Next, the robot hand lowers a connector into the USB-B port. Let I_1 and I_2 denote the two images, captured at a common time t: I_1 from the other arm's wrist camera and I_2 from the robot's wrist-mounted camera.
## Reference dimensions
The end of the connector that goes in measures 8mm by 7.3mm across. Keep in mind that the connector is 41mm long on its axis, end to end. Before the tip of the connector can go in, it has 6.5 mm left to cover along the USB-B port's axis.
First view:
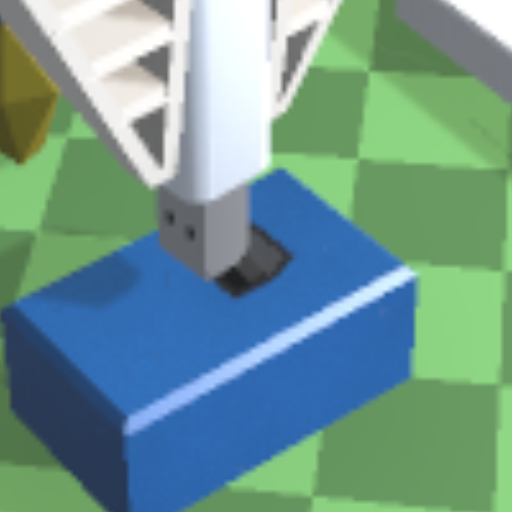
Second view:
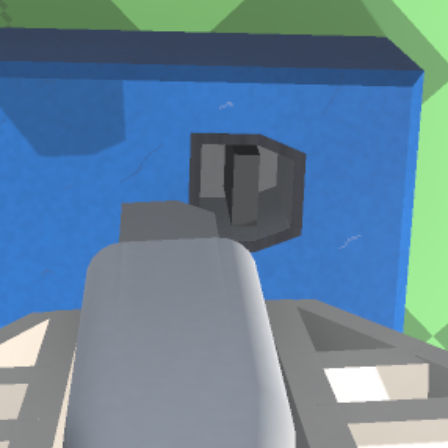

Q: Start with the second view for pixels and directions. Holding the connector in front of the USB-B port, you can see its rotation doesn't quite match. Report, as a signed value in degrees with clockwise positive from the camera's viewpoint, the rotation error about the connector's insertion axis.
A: -4.1 degrees
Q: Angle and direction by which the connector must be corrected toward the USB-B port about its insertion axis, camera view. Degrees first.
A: 4.1° clockwise
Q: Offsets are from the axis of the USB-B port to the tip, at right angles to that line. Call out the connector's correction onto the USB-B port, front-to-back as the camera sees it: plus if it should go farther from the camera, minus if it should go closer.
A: -1.4 mm
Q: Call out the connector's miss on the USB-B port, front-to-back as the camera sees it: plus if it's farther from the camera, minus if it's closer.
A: +1.4 mm
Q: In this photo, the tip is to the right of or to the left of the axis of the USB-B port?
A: Left
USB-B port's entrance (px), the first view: [240, 257]
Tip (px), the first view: [207, 249]
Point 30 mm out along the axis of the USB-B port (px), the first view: [237, 43]
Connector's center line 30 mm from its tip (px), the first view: [201, 27]
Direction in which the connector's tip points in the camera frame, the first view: [0.05, 0.79, 0.61]
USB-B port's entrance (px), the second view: [246, 193]
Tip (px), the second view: [170, 247]
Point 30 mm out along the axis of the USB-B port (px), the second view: [286, 346]
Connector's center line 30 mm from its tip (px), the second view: [179, 439]
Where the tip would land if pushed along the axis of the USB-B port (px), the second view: [168, 220]
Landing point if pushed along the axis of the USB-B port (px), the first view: [208, 293]
